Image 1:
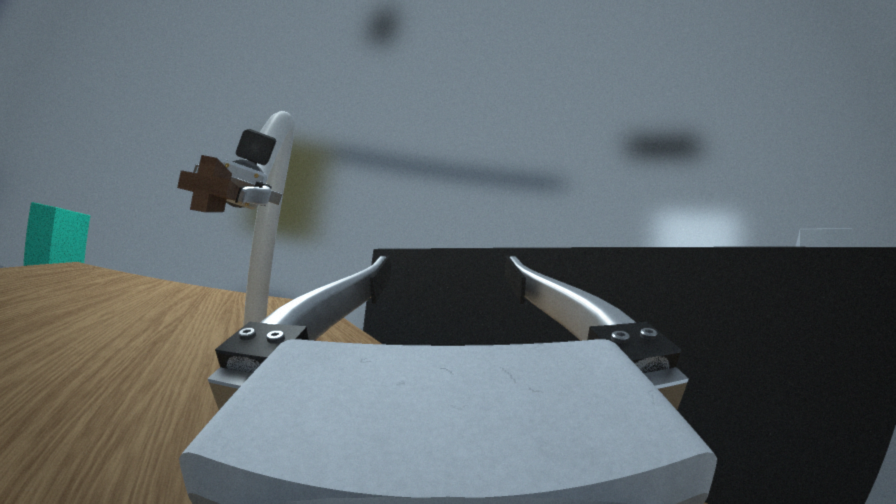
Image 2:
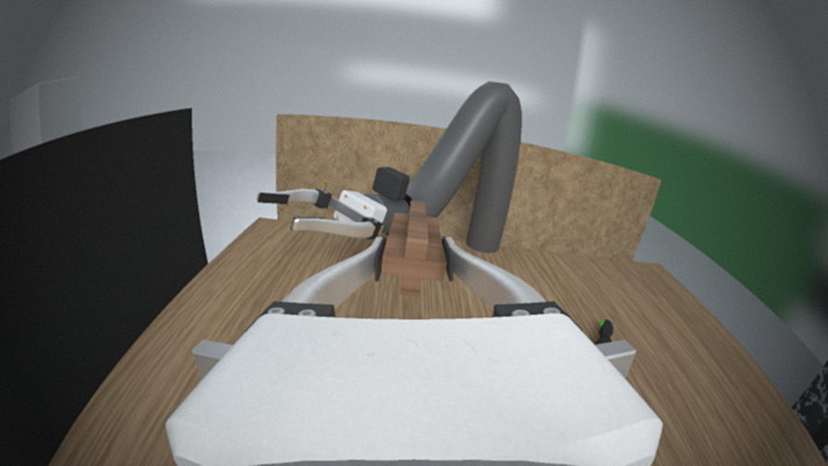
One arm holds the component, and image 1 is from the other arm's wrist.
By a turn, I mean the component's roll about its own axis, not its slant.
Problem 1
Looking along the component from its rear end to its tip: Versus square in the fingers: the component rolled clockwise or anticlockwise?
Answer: clockwise
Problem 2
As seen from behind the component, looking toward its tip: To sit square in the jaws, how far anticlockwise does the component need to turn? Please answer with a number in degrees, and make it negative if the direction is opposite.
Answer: +7
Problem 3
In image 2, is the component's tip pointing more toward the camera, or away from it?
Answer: away
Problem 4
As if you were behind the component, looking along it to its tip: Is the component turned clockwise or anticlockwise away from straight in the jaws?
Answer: clockwise
